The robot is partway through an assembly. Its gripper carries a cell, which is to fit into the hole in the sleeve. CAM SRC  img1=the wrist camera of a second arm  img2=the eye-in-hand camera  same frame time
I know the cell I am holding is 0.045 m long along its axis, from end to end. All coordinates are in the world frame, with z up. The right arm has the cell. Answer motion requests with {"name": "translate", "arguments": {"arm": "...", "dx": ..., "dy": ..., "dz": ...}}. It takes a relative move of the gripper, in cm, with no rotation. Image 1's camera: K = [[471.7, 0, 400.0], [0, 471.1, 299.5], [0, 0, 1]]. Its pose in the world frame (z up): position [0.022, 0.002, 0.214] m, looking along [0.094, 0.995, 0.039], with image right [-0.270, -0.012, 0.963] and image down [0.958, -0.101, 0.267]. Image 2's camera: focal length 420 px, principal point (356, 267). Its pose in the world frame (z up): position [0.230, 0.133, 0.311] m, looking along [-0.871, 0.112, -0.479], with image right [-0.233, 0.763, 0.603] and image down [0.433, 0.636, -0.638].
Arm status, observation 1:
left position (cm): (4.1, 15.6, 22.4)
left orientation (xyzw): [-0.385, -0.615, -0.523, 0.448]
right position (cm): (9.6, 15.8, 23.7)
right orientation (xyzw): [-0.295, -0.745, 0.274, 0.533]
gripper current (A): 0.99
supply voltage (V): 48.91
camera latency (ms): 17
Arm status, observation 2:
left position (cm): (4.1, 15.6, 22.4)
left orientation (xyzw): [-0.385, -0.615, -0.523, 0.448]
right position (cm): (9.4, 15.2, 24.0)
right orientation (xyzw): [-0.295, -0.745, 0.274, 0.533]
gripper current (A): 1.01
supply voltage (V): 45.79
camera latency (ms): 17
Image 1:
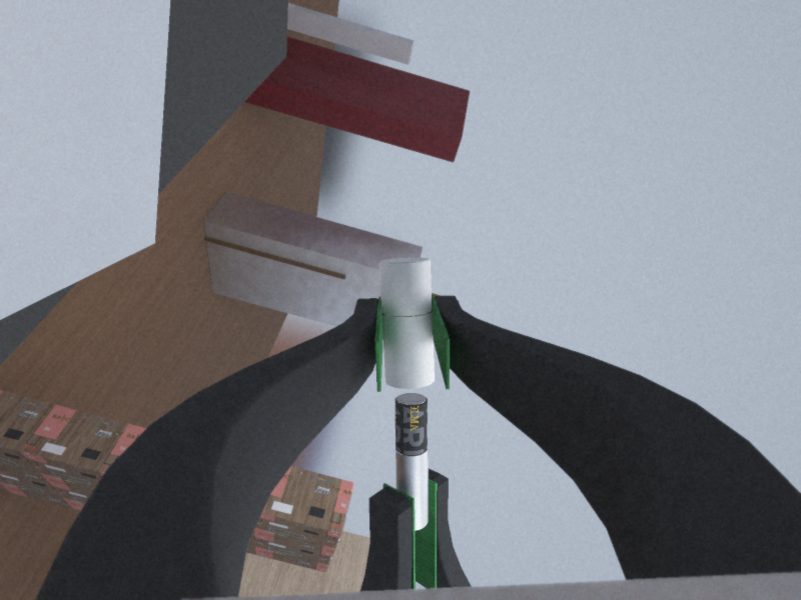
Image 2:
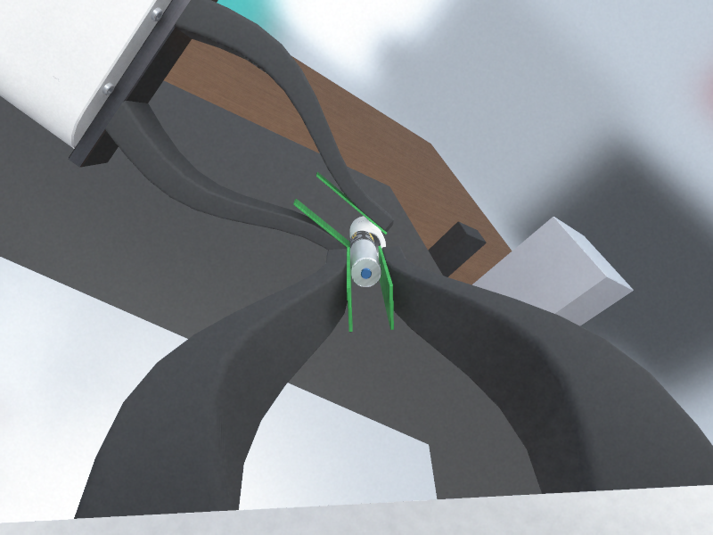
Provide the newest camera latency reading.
17 ms
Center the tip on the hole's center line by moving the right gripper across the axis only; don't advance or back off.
{"name": "translate", "arguments": {"arm": "right", "dx": 0.0, "dy": 0.4, "dz": 0.0}}
